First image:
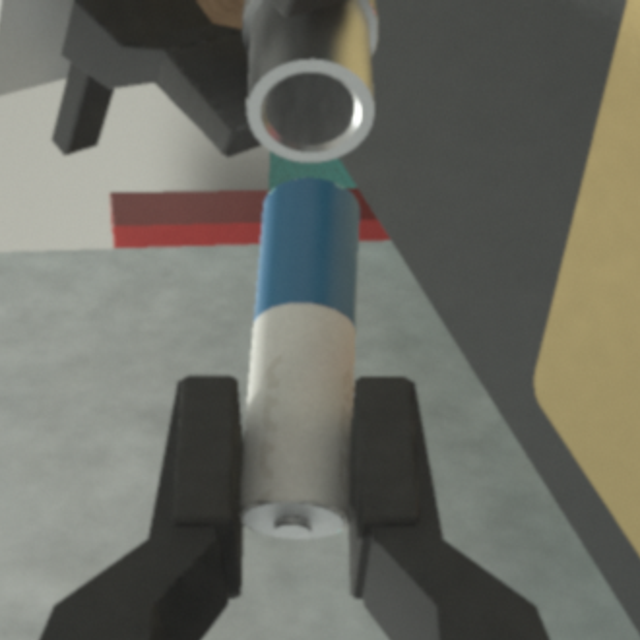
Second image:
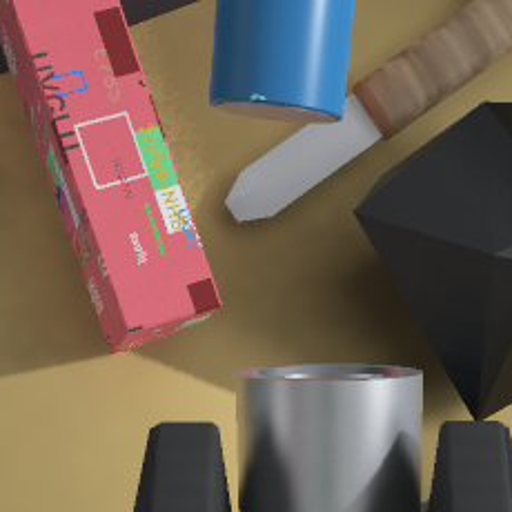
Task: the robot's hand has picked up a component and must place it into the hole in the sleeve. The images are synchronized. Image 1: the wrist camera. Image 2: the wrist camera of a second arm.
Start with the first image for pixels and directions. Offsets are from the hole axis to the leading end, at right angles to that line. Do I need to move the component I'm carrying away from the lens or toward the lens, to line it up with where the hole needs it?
I need to move it away from the lens.
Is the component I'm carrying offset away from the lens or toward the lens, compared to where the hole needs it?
It's offset toward the lens.
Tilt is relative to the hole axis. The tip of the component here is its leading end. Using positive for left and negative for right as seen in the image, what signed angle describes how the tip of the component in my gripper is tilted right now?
-3°
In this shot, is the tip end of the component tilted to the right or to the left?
It's tilted to the right.
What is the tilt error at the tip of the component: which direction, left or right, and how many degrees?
Right, 3°
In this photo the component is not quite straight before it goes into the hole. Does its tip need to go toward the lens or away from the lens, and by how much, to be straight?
Away from the lens, 6°
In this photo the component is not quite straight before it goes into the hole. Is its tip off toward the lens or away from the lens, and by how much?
Toward the lens, 6°
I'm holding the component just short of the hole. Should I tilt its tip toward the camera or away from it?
Away from the camera.
